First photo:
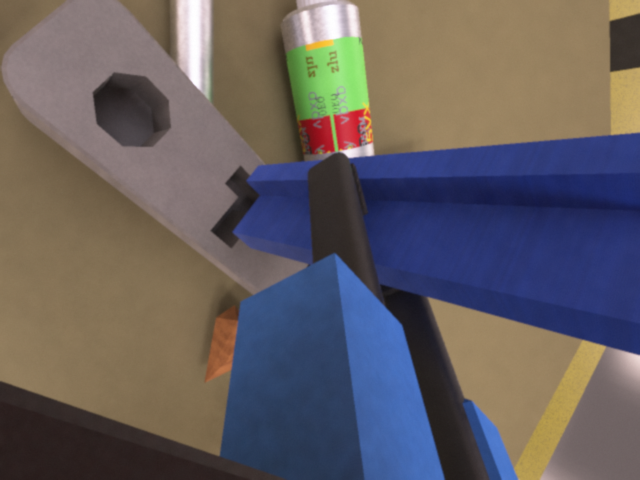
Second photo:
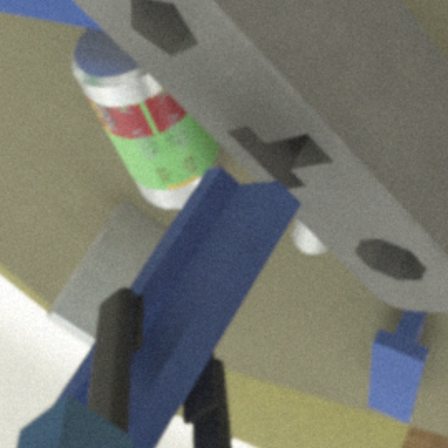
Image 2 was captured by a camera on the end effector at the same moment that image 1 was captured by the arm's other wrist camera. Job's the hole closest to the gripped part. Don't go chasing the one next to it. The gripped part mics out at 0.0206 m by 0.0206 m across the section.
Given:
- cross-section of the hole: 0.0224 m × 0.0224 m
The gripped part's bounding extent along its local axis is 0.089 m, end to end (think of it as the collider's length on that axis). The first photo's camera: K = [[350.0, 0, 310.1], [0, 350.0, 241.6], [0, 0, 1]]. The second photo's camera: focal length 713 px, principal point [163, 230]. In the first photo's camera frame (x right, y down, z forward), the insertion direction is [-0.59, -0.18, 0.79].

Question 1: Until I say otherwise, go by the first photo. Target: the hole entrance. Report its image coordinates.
[242, 213]
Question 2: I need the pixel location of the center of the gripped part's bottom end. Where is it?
[261, 213]
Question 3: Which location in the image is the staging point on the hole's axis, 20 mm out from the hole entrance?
[272, 222]
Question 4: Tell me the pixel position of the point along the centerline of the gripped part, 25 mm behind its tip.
[312, 219]
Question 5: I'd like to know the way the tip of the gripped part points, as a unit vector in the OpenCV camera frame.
[-0.63, -0.12, 0.77]
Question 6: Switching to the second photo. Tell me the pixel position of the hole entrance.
[286, 154]
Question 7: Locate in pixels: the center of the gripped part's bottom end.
[261, 193]
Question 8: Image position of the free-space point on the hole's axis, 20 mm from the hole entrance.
[248, 223]
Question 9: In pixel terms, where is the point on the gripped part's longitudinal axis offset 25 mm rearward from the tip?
[206, 283]
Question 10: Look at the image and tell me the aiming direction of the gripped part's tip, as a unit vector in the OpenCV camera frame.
[0.53, -0.80, 0.29]
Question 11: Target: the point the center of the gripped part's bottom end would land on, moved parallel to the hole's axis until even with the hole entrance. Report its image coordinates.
[282, 156]
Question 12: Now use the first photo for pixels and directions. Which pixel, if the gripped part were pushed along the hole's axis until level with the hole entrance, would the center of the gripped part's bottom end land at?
[245, 209]
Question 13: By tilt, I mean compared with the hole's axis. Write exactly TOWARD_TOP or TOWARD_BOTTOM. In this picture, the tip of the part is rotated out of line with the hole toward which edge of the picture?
TOWARD_BOTTOM
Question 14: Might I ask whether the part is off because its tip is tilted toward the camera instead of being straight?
Yes
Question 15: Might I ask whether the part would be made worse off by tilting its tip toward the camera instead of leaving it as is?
Yes
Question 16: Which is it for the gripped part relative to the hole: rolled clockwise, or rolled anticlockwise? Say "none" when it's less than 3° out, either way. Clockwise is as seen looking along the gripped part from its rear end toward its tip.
none
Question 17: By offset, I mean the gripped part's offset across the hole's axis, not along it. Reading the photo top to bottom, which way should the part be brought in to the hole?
Toward the bottom
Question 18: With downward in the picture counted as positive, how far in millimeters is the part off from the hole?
-2 mm
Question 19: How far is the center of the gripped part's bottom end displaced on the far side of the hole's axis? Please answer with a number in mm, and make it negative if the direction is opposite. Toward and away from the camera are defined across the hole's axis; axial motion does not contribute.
1
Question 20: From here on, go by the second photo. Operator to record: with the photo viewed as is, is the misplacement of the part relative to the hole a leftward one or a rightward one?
Leftward
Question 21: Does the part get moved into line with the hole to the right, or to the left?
right
